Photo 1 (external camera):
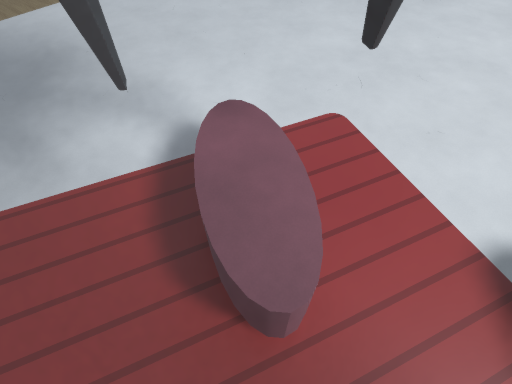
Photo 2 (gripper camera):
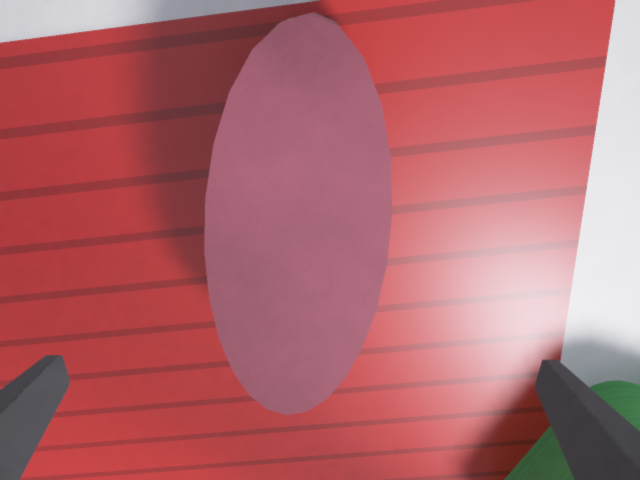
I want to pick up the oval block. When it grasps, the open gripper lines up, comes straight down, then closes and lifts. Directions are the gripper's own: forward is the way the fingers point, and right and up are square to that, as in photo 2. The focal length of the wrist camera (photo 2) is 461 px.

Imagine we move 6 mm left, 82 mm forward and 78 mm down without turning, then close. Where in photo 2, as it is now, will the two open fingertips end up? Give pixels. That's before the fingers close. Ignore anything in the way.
(184, 372) and (410, 374)

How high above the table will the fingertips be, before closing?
23 mm

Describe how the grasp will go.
It slips out of the fingers as they lift.

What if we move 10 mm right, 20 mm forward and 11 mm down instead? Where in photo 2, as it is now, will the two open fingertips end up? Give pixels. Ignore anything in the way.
(151, 346) and (535, 349)

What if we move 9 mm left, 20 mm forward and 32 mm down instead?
(95, 404) and (450, 408)

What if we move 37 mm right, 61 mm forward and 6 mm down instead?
(269, 258) and (569, 260)

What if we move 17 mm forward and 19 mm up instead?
(83, 252) and (525, 256)

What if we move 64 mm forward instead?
(159, 235) and (459, 238)
